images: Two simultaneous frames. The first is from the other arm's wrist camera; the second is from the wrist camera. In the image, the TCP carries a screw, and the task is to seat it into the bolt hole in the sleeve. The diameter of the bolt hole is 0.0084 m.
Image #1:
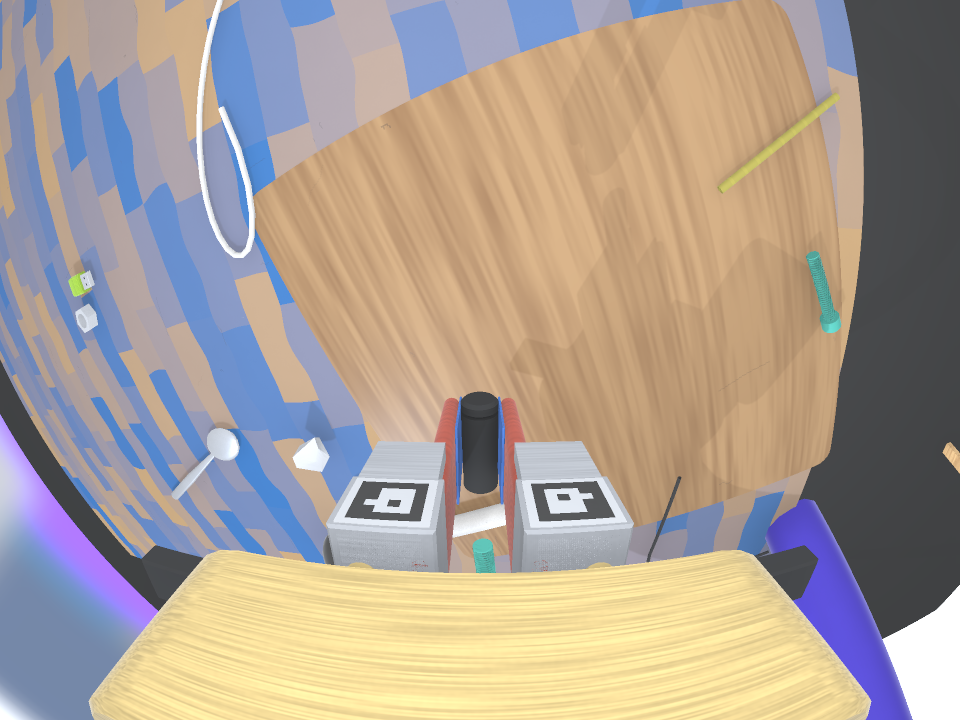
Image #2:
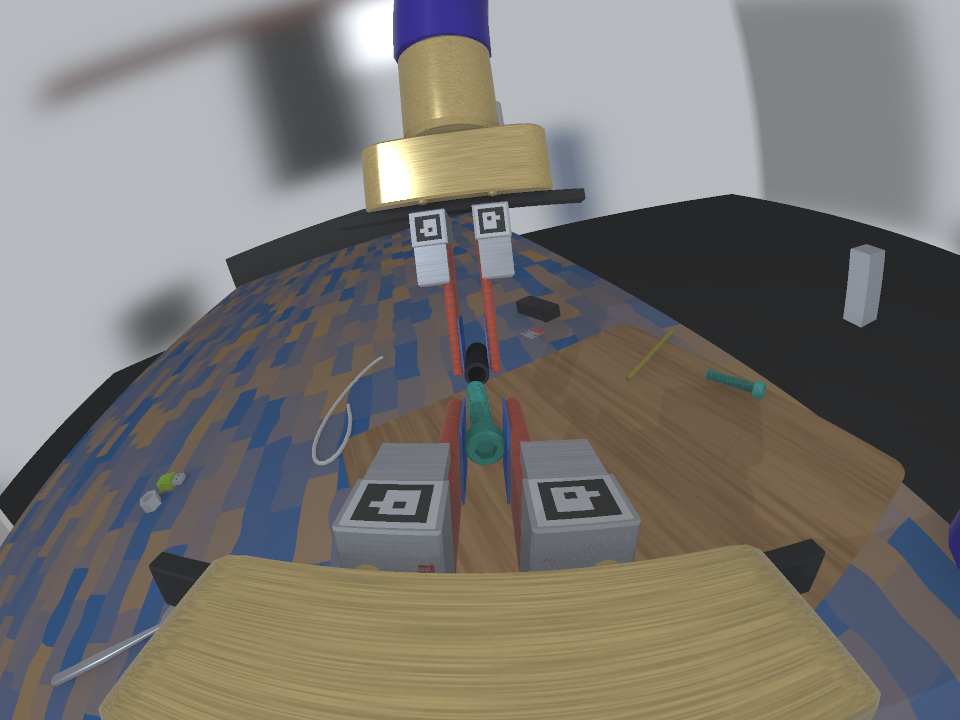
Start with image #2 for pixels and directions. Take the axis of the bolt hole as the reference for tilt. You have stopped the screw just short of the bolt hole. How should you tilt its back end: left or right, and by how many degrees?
Left, 4°
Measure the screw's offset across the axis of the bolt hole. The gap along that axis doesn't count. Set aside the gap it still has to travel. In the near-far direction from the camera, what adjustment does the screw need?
Move it farther from the camera.
